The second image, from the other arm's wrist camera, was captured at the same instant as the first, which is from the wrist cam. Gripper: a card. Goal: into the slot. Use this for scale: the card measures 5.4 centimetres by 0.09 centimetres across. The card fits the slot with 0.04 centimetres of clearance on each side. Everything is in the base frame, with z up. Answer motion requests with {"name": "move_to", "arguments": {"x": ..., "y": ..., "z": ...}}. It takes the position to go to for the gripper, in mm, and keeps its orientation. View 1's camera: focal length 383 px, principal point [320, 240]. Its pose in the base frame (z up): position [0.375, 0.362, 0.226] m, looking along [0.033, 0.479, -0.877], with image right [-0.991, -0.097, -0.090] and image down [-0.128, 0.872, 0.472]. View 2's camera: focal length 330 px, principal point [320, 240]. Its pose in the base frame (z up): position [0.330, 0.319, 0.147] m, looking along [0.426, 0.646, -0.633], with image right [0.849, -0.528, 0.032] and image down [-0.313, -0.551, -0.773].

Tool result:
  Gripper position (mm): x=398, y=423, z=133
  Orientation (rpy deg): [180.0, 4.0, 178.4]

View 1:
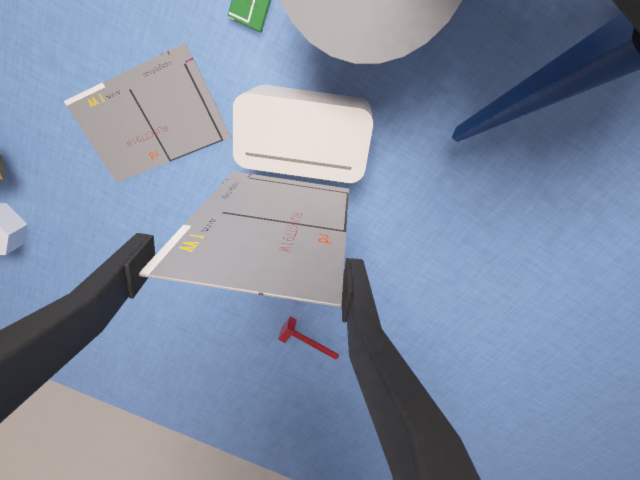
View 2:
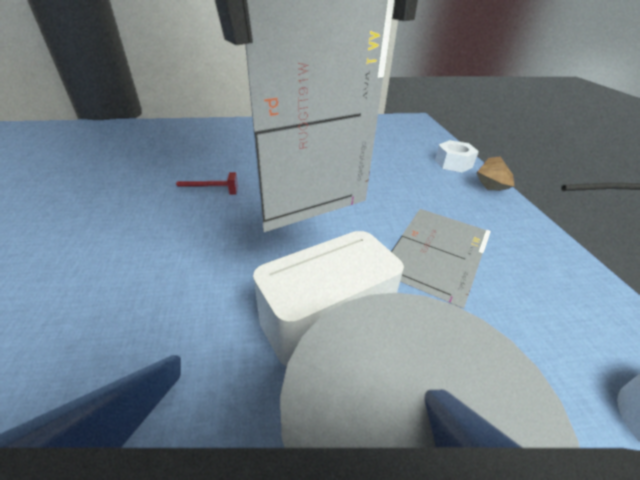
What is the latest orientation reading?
[180.0, 4.0, 178.4]
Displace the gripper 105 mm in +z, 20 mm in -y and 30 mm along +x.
{"name": "move_to", "arguments": {"x": 428, "y": 403, "z": 238}}
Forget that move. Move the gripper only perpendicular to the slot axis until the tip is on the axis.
{"name": "move_to", "arguments": {"x": 398, "y": 421, "z": 133}}
